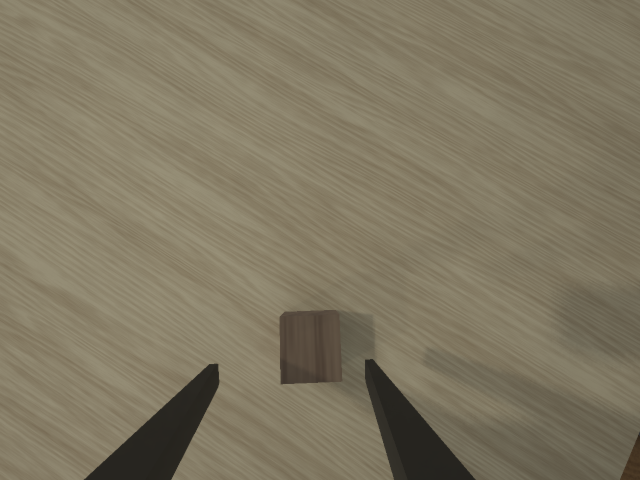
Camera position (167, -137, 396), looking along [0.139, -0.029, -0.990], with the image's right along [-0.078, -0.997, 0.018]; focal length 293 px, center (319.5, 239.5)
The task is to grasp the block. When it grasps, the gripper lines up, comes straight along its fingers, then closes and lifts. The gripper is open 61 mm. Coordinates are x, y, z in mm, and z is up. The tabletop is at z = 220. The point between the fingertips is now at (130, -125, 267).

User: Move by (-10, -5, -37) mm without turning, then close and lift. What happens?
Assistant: It's held firmly, and lifts cleanly.

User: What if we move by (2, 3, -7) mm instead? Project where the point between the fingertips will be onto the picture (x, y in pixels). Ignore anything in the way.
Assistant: (285, 360)

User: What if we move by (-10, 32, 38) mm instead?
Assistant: (172, 459)
